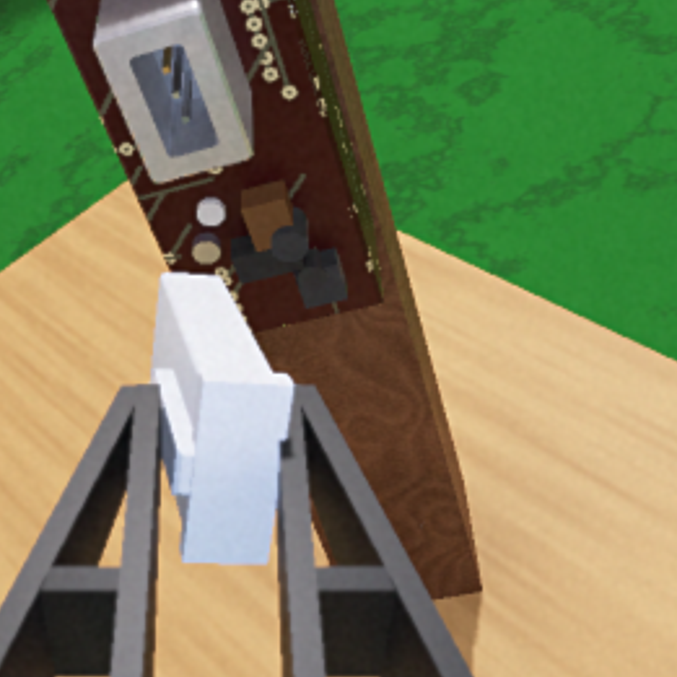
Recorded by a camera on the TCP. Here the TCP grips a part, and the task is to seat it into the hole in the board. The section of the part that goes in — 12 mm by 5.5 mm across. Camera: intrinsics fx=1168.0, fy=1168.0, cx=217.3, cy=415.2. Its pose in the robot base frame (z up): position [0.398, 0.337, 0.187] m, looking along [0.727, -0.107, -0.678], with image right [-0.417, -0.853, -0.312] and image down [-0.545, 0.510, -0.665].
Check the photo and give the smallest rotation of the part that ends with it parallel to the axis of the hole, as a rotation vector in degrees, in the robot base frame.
[-8, -16, -16]
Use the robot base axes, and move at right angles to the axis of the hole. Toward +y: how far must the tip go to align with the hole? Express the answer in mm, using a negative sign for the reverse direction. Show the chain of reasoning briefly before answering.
Move to the right ≈ -2.3 mm, along [-0.42, -0.82, -0.38]
Move further from the camera ≈ -5.8 mm, along [0.18, 0.34, -0.92]
y: -2.3 × -0.82 + -5.8 × 0.34 = -0.1 mm
Final answer: -0.1
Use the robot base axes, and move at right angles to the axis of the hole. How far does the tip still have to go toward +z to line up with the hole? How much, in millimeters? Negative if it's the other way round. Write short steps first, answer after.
Move to the right ≈ -2.3 mm, along [-0.42, -0.82, -0.38]
Move further from the camera ≈ -5.8 mm, along [0.18, 0.34, -0.92]
z: -2.3 × -0.38 + -5.8 × -0.92 = 6.2 mm
Final answer: 6.2
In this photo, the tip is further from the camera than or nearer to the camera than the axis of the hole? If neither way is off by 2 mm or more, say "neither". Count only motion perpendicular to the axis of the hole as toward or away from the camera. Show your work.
Tip at [184, 338], hole at [175, 103]
Gap along the axis ≈ 29.5 mm
Pushed straight in, it lands at [194, 152]
Its miss has a component of 48.0 px further from the camera
Scale that way ≈ 8.33 px/mm
Offset = 48.0 / 8.33 = 5.8 mm
Final answer: further
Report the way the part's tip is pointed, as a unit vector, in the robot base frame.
[0.94, -0.17, -0.31]
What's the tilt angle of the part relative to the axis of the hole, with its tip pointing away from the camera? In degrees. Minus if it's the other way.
23
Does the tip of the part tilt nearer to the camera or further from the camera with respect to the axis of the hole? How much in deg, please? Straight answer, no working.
23 degrees further
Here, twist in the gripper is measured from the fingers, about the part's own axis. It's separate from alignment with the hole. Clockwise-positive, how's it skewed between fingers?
+7°
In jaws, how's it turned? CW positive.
+7°
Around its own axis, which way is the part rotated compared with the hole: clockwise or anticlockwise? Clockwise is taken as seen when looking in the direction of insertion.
clockwise
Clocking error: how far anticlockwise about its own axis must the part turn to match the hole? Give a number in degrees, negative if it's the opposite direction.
26
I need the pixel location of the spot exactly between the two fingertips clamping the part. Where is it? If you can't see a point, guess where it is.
[217, 410]
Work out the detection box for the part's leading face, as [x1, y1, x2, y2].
[147, 271, 222, 402]
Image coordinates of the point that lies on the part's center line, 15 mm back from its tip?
[209, 403]
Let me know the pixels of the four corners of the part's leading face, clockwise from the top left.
[160, 271], [222, 275], [207, 402], [147, 399]
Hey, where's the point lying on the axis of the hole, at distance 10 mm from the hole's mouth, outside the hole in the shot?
[171, 158]
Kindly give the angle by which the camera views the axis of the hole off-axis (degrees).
31
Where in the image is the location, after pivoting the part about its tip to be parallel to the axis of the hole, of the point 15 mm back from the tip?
[177, 464]
